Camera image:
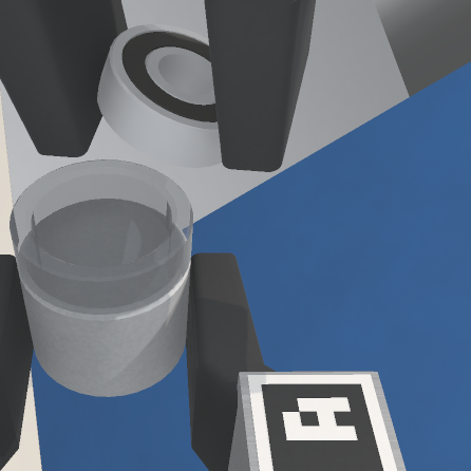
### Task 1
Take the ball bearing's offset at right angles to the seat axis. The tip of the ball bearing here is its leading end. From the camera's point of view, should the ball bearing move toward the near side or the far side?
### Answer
Toward the near side.
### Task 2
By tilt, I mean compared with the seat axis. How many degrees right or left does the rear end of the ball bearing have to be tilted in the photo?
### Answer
19° left.
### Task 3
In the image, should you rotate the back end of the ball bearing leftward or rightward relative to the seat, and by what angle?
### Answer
Leftward, 19°
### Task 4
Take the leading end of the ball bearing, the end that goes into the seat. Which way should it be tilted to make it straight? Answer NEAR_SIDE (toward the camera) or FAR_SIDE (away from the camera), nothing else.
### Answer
NEAR_SIDE
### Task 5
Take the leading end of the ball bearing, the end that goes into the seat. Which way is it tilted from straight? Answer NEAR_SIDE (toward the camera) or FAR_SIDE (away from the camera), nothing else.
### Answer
FAR_SIDE
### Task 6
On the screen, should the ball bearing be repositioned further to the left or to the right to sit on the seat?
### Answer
It should be repositioned further to the left.
